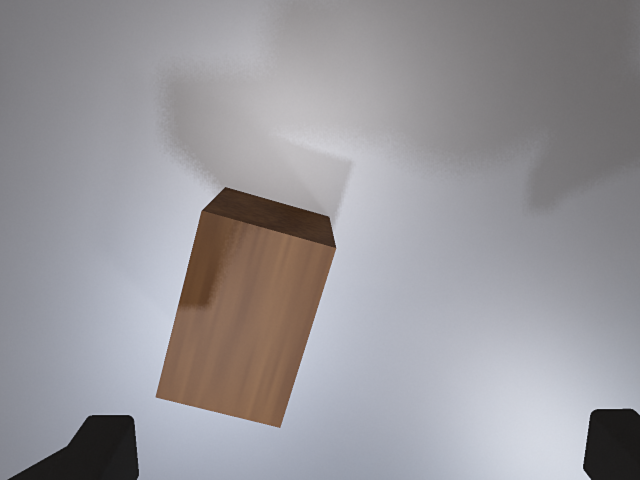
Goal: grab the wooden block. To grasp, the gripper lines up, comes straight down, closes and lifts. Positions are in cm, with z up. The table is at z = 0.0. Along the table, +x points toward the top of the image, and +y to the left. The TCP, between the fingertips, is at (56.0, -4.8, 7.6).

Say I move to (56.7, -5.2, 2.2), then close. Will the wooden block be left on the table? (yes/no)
yes

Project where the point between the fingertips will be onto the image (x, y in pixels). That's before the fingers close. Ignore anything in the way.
(359, 297)

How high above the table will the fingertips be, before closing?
2.2 cm

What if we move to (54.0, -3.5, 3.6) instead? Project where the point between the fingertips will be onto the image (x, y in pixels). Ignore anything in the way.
(293, 420)

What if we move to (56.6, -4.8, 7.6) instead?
(364, 410)
